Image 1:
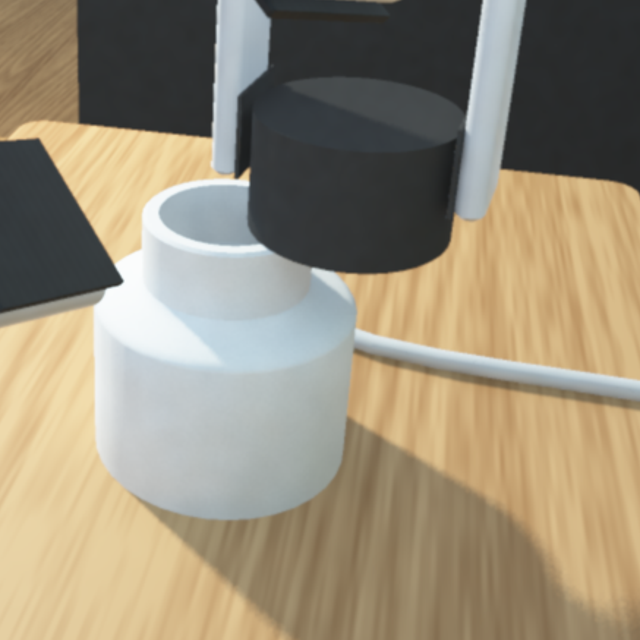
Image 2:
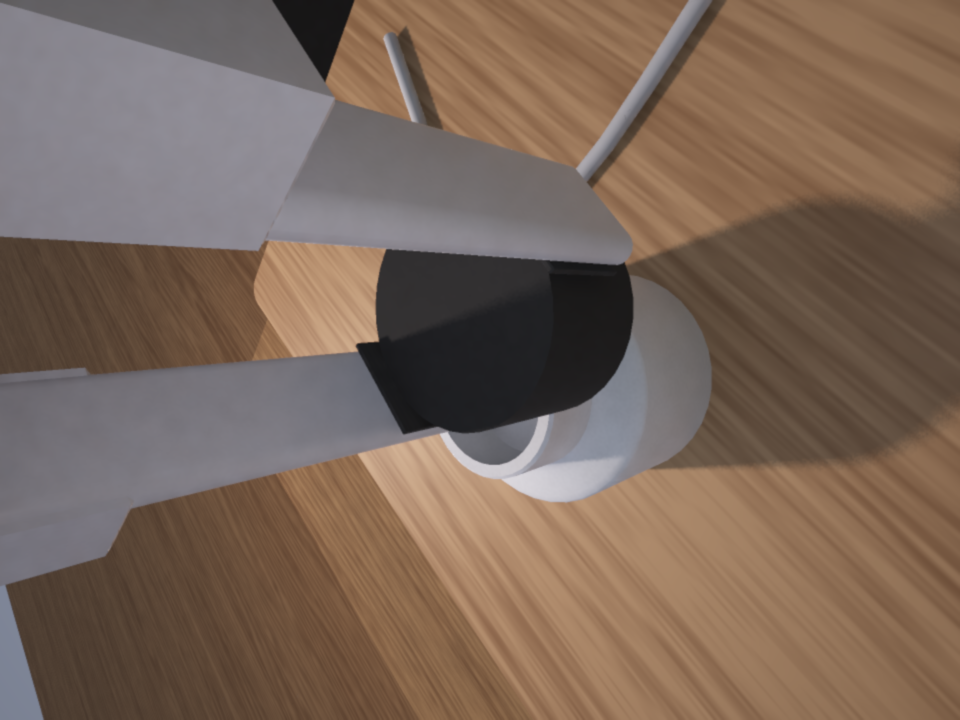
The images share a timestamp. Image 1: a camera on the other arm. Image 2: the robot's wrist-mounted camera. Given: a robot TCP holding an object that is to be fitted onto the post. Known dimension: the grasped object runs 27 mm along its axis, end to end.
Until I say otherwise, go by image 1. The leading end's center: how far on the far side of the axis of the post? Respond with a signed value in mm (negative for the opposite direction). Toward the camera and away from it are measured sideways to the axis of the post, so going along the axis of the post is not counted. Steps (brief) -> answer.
Image 1: leading end at (347, 226), post at (228, 213)
Image 2: leading end at (540, 309), post at (484, 398)
Let g be the gap along the axis, d the offset away from image 1's camera, and s the offset to the right in image 1
s ≈ 26.1 mm
In image 1 it looks -1.5 mm out along the axis: 0.9 g + 0.44 d - 0.03 s = -1.5
In image 2 it looks -16.2 mm across the axis (down is positive): -0.73 d - 0.68 s = -16.2
Solving: g = 0.2 mm, d = -2.1 mm
Answer: -2.1
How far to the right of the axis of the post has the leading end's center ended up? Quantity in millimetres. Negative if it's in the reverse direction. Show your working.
Leading end at (347, 226), post at (228, 213)
Gap along the axis ≈ 0.2 mm
Pushed straight on, it lands at (347, 226)
Its miss has a component of 119.4 px to the right
Scale that way ≈ 4.58 px/mm
Offset = 119.4 / 4.58 = 26.1 mm
Answer: 26.1
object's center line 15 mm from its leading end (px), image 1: (353, 162)
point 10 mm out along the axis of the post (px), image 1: (230, 172)
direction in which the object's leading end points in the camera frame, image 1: [-0.01, 0.91, 0.41]
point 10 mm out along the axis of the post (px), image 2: (454, 404)
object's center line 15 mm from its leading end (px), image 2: (494, 311)
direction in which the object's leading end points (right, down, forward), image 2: [0.66, -0.08, 0.74]
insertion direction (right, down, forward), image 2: [0.66, -0.08, 0.74]
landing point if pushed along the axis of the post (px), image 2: (540, 309)
